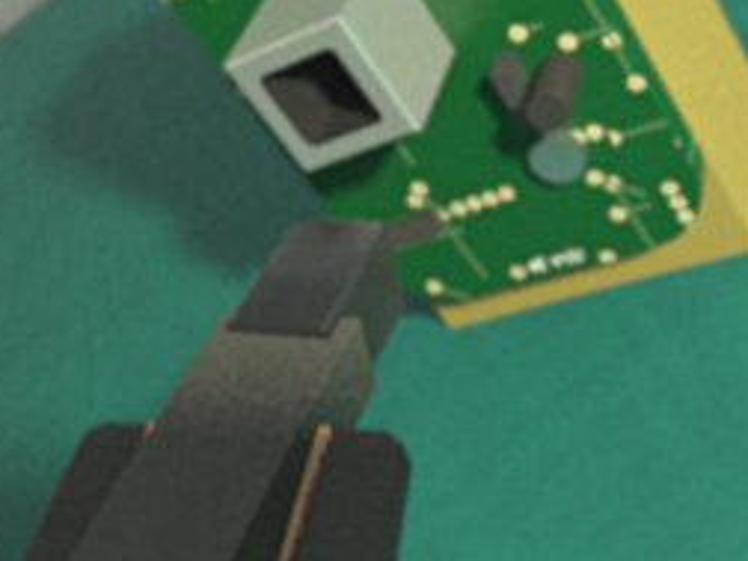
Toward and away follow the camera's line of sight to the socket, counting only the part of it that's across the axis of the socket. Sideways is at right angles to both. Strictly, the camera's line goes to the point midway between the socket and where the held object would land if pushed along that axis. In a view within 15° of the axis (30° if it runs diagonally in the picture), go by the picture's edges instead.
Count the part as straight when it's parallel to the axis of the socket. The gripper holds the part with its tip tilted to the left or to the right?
The tip is tilted to the right.
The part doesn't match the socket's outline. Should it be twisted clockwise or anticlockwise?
anticlockwise
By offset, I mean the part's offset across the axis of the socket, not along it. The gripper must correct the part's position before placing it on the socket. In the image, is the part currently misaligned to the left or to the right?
To the right
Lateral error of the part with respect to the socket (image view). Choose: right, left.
Right
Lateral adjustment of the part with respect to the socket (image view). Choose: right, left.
Left
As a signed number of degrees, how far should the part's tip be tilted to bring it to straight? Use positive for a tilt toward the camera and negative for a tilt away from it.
+5°
